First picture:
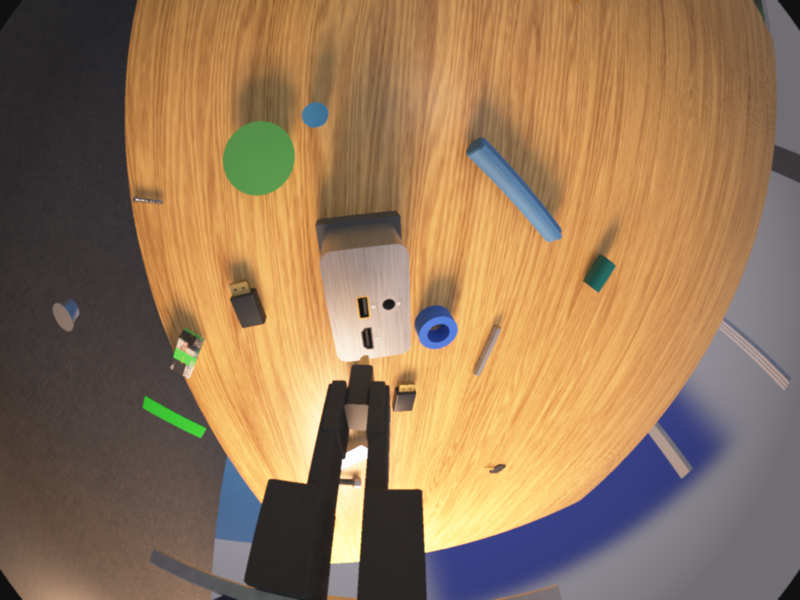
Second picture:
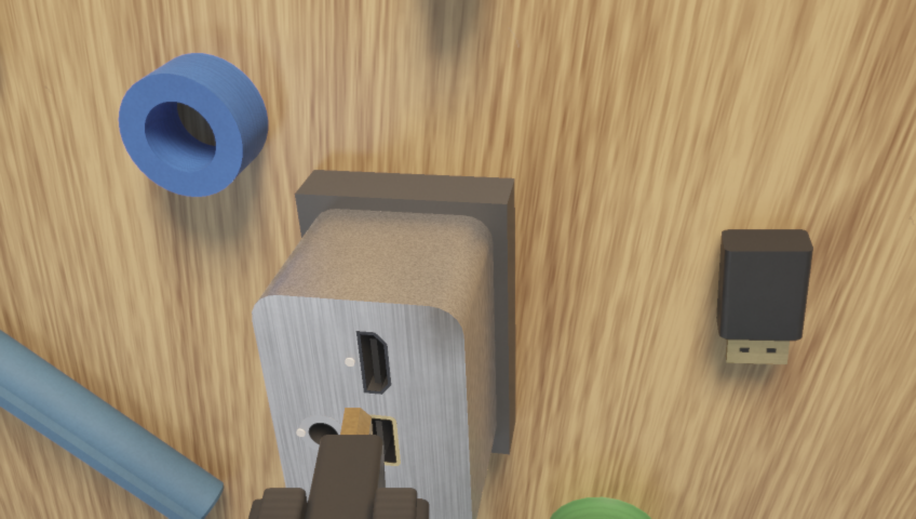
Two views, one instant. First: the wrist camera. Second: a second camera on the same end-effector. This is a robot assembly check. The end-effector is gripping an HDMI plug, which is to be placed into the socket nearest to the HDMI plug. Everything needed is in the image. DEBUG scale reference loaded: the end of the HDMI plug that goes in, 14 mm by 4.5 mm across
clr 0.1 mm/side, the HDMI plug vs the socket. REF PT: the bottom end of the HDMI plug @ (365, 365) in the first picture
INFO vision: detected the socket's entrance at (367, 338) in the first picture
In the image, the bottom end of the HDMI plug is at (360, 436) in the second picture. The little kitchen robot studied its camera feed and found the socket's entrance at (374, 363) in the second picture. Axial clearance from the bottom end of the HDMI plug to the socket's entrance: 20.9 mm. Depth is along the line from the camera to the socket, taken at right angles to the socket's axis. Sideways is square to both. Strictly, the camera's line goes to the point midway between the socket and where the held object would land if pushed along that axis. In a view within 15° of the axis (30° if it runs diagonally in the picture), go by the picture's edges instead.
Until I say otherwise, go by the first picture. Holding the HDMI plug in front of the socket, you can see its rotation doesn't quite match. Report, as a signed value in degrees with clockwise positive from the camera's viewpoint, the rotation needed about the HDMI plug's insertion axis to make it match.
-2.3 degrees

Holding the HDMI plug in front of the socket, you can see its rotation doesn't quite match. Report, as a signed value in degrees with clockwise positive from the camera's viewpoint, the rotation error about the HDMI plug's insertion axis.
+2.3 degrees

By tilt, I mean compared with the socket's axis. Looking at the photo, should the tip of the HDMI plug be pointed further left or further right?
It should be pointed further left.
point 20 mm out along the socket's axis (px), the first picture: (371, 362)
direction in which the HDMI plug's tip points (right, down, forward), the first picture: [0.00, -0.51, 0.86]
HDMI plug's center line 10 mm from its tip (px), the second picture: (354, 477)
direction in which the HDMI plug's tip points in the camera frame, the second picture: [0.00, -0.51, 0.86]
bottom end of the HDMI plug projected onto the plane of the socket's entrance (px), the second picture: (390, 364)
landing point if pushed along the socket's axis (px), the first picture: (361, 339)
